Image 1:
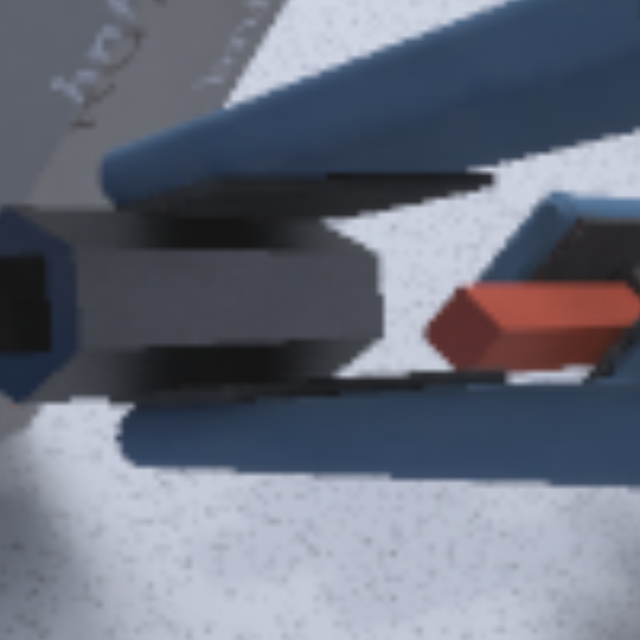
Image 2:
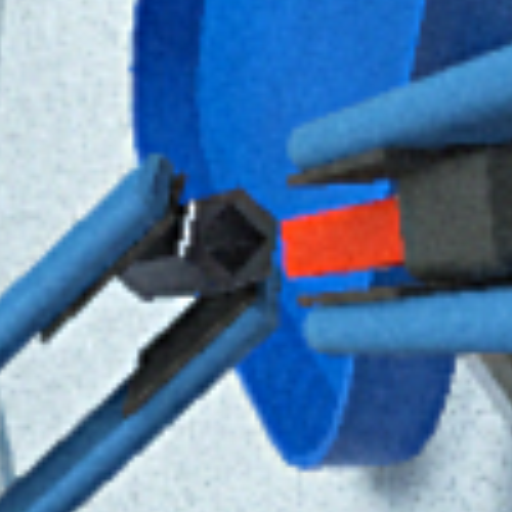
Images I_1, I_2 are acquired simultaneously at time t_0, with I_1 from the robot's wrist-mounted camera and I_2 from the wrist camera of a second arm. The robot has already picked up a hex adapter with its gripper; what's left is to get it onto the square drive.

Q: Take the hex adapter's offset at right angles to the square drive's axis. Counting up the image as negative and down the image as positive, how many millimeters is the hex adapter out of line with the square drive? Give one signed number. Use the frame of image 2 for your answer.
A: -2.8 mm
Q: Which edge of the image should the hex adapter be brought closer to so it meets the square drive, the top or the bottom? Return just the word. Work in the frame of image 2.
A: bottom
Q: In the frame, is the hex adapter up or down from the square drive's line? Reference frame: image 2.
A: It's up from the line in the frame.
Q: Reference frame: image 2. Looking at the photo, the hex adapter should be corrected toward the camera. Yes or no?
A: No
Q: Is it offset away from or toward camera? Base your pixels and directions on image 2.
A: Toward
